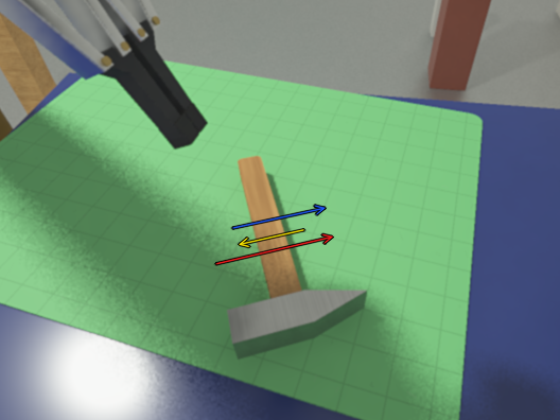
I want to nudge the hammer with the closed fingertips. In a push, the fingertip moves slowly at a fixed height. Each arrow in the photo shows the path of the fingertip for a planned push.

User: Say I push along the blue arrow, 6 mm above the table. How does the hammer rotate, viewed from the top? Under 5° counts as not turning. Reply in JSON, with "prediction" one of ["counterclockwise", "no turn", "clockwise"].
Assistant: {"prediction": "clockwise"}
